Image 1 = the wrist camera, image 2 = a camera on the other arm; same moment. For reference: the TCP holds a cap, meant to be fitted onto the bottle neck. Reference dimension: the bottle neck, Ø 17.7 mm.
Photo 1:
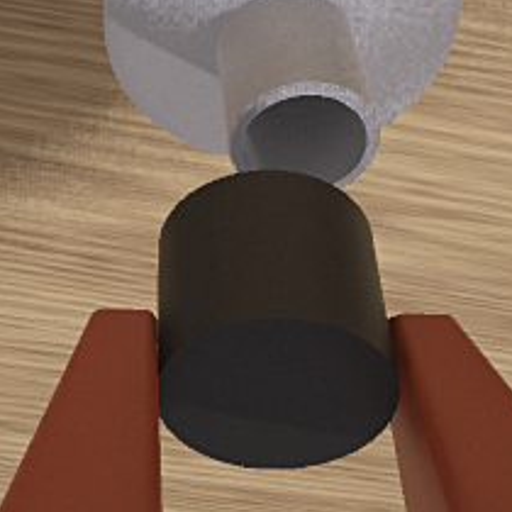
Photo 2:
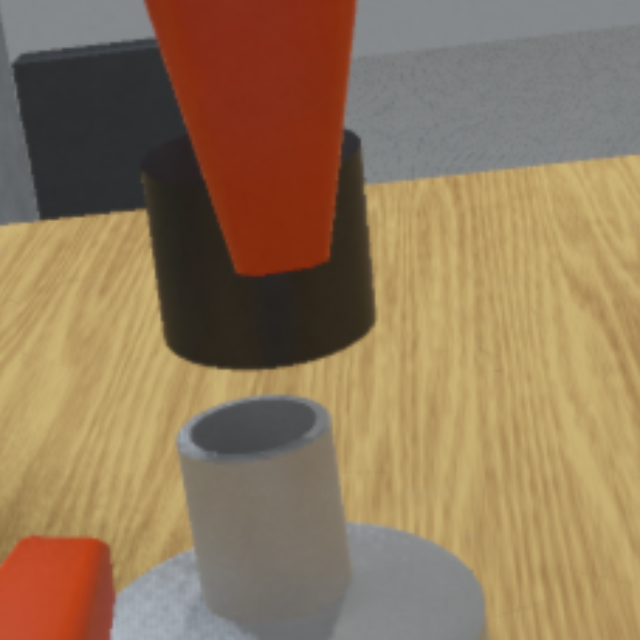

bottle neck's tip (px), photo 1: (304, 144)
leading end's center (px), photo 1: (264, 246)
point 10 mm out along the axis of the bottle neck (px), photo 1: (316, 203)
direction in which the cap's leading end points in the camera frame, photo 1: [0.05, -0.60, 0.80]
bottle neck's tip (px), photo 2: (253, 425)
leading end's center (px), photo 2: (270, 326)
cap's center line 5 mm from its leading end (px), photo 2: (265, 283)
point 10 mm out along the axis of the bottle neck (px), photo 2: (240, 343)
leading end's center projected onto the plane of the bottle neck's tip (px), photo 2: (287, 440)
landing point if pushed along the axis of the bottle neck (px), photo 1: (253, 165)
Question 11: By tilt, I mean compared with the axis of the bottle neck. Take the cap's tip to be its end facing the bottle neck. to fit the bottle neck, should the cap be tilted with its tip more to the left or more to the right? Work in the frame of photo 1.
left
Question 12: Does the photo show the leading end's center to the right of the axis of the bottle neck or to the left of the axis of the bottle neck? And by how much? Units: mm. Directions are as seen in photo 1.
6.2 mm left
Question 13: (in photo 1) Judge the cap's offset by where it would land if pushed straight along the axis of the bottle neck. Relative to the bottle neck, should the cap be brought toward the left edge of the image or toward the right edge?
It should be brought toward the right edge.
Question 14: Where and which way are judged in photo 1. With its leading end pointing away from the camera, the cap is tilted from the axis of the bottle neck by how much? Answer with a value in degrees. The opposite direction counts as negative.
-1
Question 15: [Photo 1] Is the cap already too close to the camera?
No
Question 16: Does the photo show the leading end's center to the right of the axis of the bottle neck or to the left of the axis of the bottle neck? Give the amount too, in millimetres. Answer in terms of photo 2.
3.5 mm right
